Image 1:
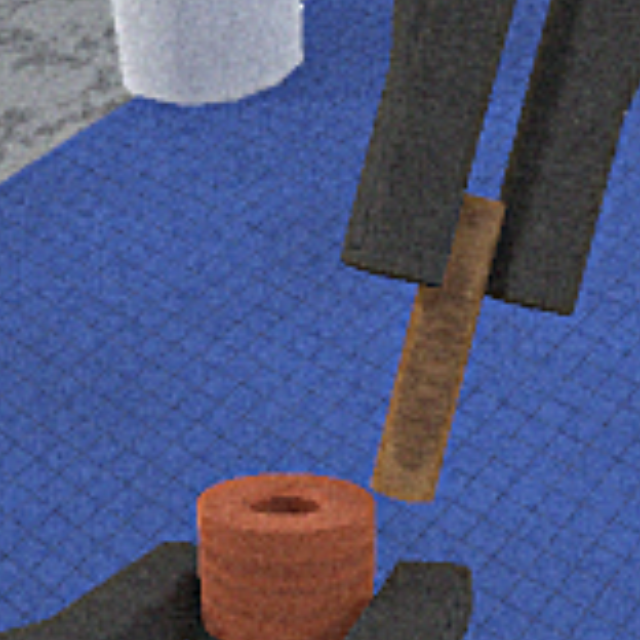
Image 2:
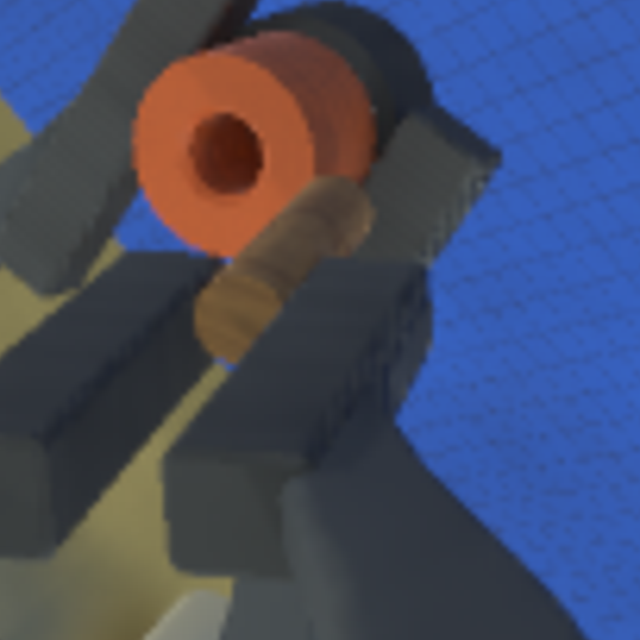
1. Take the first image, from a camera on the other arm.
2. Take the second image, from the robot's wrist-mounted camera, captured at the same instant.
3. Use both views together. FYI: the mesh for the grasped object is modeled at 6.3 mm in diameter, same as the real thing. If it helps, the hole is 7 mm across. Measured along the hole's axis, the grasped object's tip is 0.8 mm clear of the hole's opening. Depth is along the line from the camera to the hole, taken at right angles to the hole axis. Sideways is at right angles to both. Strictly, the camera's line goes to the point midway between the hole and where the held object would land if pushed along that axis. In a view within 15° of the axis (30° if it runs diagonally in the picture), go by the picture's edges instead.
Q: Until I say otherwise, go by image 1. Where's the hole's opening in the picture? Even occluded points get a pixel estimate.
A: (286, 500)

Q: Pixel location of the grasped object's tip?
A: (401, 492)

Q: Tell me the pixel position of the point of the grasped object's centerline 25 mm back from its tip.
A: (463, 238)

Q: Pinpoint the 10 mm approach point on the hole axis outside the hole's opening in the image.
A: (285, 399)

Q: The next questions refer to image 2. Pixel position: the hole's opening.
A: (221, 156)

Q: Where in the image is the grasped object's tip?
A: (334, 212)

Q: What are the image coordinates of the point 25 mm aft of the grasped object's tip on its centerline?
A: (255, 302)

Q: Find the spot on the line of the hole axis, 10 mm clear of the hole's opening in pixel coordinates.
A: (160, 182)

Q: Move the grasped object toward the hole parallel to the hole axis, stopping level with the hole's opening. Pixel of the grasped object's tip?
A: (338, 210)

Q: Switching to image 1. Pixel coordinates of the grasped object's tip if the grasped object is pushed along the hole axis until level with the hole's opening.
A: (401, 500)

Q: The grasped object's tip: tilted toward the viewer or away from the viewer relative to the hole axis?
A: toward

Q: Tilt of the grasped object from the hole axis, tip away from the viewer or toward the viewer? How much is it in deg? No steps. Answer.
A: toward, 5°

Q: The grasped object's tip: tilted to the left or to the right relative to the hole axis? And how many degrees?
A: left, 12°

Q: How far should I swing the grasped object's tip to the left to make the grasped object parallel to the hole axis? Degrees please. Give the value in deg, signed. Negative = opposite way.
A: -12

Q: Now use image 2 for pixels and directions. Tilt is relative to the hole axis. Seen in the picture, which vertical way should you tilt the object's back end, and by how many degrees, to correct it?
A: Up, 6°

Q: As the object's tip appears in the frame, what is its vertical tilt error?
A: Tip tilted up

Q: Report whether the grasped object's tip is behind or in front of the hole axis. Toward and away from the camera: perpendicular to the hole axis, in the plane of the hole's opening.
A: in front
